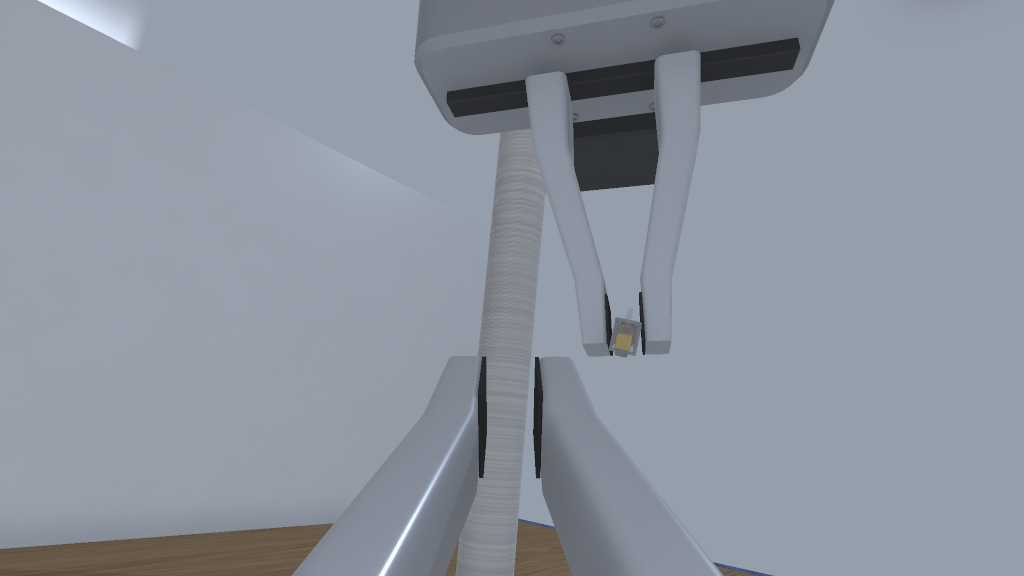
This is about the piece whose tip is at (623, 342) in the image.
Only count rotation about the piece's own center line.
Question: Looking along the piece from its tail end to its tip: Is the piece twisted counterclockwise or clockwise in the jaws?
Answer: Counterclockwise
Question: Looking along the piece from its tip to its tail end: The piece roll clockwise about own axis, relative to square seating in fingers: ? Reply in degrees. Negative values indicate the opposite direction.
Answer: 15
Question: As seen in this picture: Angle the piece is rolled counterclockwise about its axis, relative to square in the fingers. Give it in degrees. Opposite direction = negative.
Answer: -15
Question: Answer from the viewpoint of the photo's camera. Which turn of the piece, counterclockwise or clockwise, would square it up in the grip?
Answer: Counterclockwise
